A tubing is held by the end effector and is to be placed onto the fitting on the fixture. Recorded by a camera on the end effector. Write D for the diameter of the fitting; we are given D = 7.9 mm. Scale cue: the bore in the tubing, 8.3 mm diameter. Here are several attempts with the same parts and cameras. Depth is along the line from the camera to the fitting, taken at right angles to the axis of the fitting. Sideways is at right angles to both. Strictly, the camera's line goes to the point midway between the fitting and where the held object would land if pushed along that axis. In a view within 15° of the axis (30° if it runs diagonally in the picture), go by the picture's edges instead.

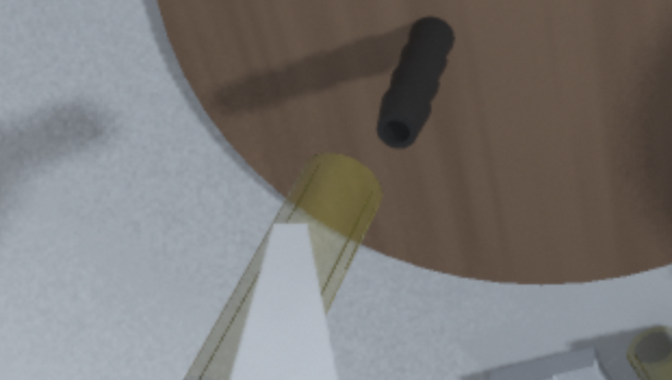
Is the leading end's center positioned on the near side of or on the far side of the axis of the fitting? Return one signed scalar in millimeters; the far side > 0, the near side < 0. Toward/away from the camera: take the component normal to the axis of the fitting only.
-0.9
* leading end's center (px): (343, 181)
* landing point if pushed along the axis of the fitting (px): (371, 116)
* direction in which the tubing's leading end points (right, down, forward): [0.38, -0.69, 0.62]

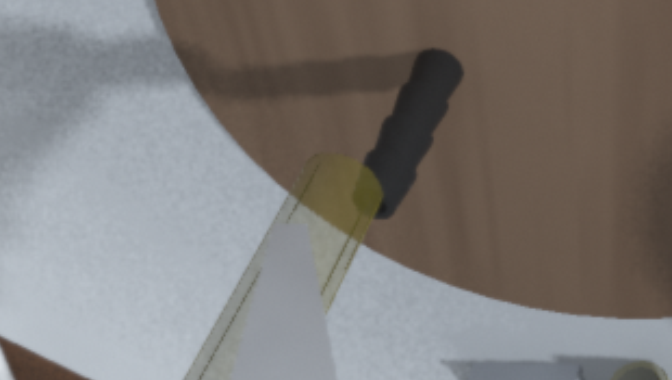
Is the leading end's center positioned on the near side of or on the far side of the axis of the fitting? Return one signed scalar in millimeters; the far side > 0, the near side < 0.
-1.7
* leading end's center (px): (343, 181)
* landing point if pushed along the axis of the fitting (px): (344, 181)
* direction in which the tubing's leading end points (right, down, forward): [0.38, -0.69, 0.62]

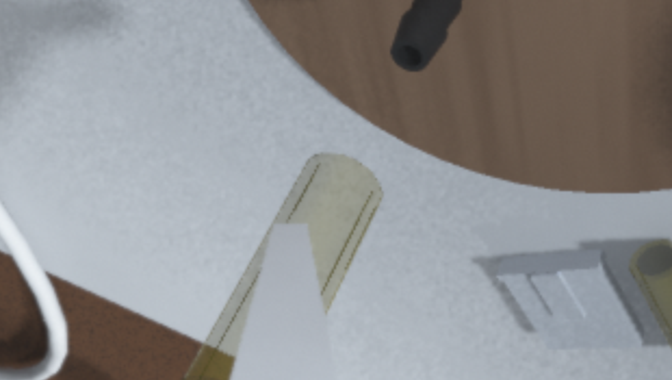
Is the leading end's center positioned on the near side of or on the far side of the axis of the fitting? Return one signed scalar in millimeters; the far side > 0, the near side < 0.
0.0
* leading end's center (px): (343, 181)
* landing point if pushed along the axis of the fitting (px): (409, 55)
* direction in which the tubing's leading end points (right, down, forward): [0.38, -0.69, 0.62]

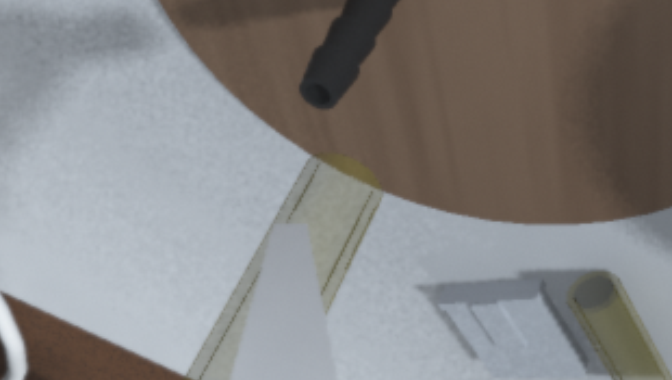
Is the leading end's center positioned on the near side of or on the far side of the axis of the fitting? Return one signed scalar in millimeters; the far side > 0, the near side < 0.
-4.6
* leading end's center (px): (343, 181)
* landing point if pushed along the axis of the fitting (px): (383, 106)
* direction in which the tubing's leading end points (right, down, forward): [0.38, -0.69, 0.62]

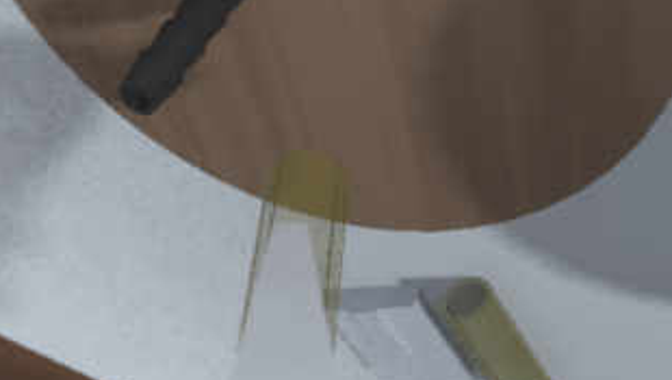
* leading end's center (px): (308, 178)
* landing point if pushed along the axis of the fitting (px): (317, 161)
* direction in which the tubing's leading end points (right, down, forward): [0.09, -0.72, 0.69]

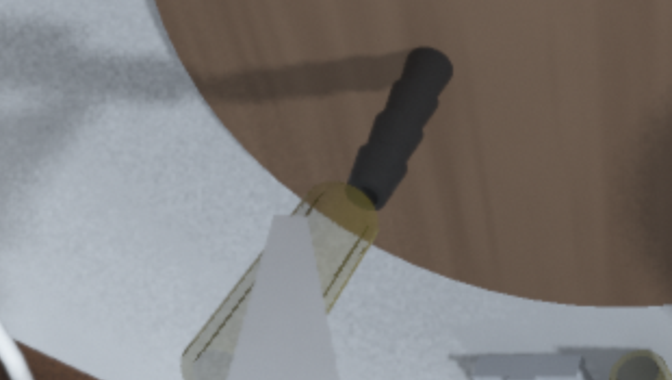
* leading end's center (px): (340, 215)
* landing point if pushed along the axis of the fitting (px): (353, 192)
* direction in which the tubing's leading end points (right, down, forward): [0.36, -0.46, 0.81]

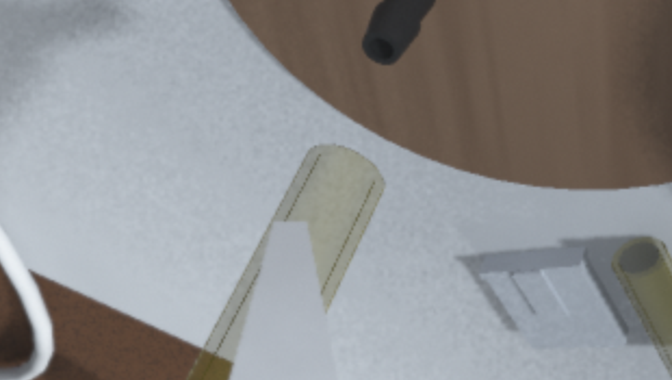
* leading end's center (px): (345, 170)
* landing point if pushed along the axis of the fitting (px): (406, 55)
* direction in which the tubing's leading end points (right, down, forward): [0.39, -0.76, 0.52]

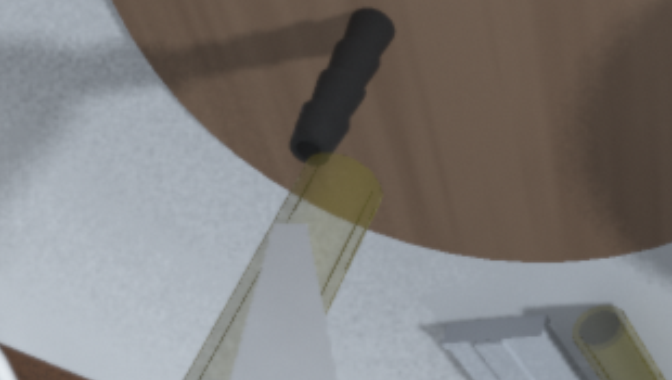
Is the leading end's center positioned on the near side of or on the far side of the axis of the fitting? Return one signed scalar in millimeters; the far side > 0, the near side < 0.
-6.4
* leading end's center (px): (343, 181)
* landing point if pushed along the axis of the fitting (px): (361, 144)
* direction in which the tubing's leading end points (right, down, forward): [0.38, -0.69, 0.62]
